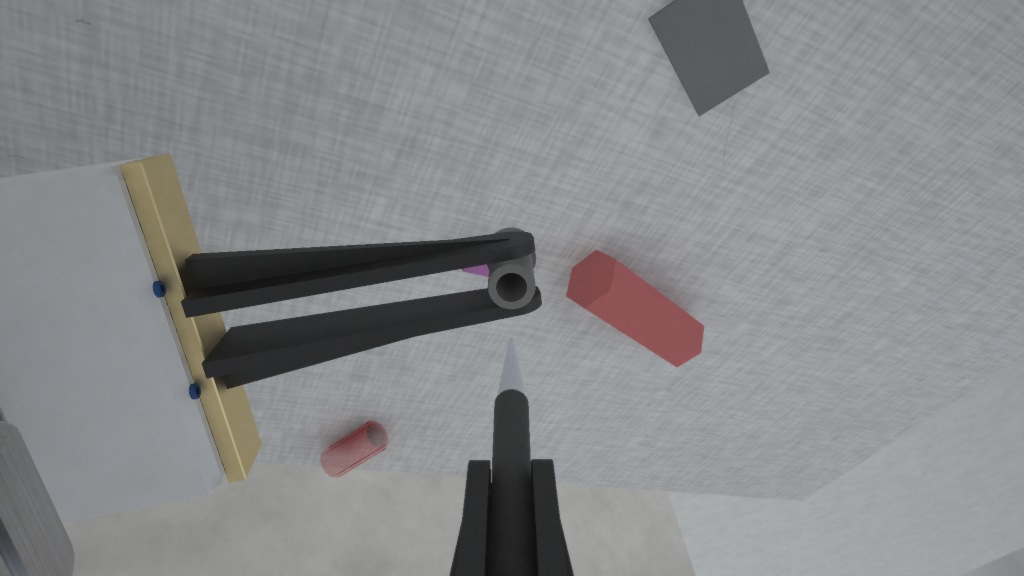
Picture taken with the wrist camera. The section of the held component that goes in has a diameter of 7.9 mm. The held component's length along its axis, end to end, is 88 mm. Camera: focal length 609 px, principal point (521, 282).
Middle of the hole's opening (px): (511, 287)
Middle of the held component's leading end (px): (511, 339)
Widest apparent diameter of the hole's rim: 31 px
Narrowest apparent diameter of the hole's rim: 29 px
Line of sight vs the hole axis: 20.1°
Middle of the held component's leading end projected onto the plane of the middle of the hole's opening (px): (511, 320)
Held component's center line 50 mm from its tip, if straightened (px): (512, 436)
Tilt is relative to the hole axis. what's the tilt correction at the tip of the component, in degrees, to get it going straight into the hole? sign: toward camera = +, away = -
-8.6°
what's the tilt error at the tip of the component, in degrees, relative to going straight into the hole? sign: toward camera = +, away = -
+8.6°
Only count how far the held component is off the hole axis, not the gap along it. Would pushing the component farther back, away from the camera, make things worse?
Yes
